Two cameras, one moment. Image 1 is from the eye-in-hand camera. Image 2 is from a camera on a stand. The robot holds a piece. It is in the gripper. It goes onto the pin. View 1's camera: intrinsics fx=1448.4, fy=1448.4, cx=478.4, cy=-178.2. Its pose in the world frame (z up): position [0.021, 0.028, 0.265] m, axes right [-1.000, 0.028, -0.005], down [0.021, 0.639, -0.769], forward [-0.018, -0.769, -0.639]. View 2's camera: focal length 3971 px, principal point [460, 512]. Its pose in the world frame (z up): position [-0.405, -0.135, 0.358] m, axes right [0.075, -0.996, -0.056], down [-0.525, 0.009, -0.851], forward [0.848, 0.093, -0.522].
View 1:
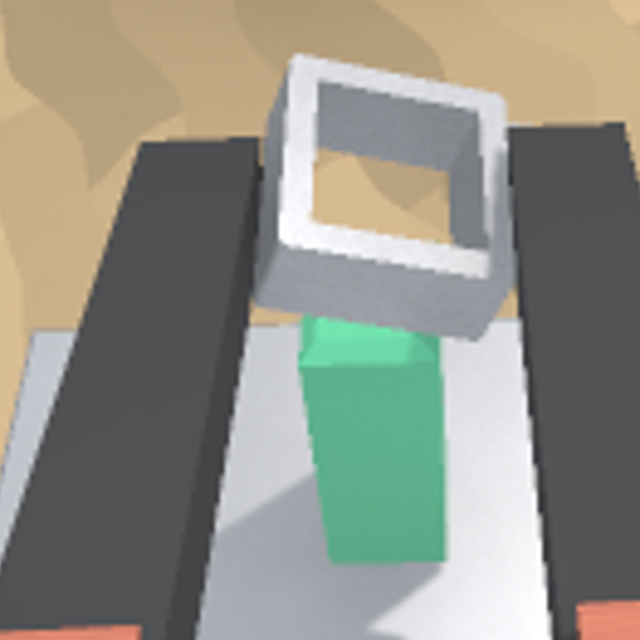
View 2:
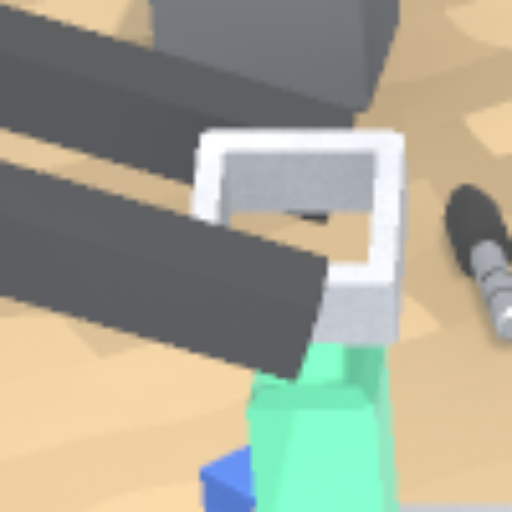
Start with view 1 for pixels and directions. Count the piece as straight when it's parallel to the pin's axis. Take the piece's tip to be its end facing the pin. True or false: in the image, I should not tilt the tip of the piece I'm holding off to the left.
True
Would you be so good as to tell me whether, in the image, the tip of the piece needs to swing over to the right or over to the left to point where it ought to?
It needs to swing 19.8° over to the right.
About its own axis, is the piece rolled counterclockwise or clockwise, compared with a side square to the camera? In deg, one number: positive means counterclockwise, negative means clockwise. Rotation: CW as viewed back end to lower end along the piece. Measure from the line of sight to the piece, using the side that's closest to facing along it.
+20.6
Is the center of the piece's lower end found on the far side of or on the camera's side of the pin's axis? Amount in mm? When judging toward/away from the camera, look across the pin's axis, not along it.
Camera's side, 1 mm
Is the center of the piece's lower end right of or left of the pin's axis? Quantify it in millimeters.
Right, 1 mm
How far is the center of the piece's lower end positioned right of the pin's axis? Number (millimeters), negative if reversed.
+1
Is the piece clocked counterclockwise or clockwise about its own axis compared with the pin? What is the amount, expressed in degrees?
Counterclockwise, 0.9°
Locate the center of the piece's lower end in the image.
[370, 225]
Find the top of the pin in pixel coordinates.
[369, 291]
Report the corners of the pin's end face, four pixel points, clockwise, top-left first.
[321, 248], [421, 245], [421, 337], [315, 340]
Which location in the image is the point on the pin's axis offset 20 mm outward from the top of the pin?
[360, 189]
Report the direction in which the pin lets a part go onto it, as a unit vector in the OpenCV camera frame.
[0.00, 0.77, 0.64]
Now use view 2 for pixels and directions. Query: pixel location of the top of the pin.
[315, 363]
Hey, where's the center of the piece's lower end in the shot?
[301, 268]
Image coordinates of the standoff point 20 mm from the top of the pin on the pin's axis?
[303, 223]
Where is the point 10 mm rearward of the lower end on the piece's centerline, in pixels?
[296, 213]
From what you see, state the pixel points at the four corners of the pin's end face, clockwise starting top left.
[273, 340], [368, 339], [358, 386], [262, 388]
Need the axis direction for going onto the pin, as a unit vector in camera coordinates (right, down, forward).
[0.06, 0.85, 0.52]
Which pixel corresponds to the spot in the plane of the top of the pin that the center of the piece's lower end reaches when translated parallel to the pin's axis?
[310, 366]
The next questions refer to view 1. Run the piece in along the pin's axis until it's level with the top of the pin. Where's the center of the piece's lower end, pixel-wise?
[376, 296]
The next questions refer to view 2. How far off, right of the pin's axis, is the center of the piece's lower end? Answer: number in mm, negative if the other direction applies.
-1
